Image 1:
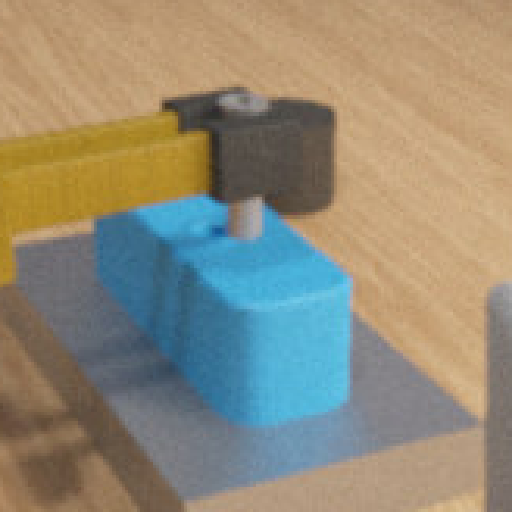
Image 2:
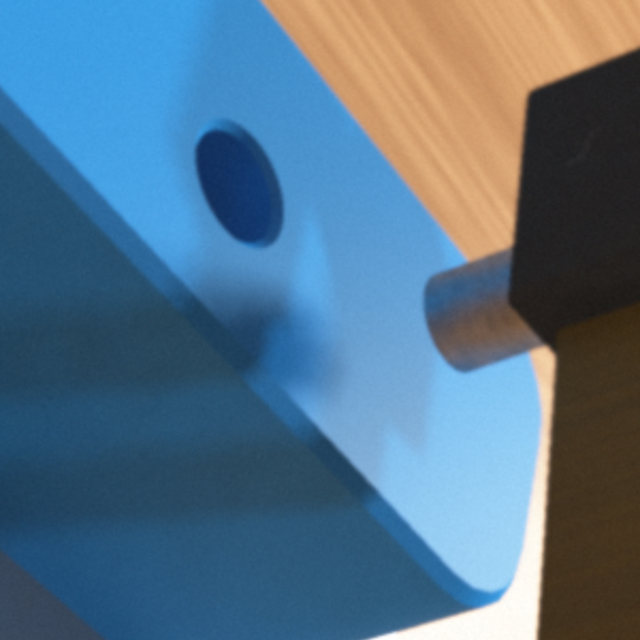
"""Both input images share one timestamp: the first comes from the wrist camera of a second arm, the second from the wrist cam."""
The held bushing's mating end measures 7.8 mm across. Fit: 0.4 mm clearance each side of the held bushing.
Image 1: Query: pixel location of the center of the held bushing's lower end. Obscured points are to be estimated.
x=244, y=233
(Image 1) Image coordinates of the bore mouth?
x=212, y=229
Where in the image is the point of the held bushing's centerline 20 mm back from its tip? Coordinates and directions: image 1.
x=243, y=147
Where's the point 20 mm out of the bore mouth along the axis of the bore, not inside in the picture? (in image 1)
x=211, y=148
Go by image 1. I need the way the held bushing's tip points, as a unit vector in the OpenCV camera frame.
[-0.04, 0.89, 0.46]
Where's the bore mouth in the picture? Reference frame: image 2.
x=240, y=183
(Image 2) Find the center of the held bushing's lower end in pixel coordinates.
x=452, y=323
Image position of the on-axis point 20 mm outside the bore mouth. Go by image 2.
x=479, y=87
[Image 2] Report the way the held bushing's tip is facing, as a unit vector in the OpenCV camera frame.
[-0.89, 0.31, 0.34]
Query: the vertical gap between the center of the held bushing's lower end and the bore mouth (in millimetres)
6.4
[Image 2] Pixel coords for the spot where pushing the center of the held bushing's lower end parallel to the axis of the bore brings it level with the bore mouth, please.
x=382, y=347
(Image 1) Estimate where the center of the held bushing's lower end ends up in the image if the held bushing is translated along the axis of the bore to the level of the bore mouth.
x=244, y=259
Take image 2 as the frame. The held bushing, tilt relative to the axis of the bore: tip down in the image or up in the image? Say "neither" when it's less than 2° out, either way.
neither
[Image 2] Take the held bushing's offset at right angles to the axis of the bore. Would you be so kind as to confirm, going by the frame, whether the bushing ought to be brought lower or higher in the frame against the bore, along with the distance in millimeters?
Higher, 15.0 mm
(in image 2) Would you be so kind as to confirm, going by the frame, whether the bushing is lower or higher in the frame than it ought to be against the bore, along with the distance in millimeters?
Lower, 15.0 mm
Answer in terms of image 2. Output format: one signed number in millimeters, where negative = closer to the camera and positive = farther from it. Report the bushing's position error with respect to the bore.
10.1
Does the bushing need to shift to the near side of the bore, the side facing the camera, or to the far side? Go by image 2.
near
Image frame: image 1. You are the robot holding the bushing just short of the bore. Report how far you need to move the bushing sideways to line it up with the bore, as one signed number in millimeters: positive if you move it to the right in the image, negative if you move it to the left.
-7.1 mm
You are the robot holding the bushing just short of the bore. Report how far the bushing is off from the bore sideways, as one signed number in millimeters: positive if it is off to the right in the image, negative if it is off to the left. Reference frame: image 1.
+7.1 mm
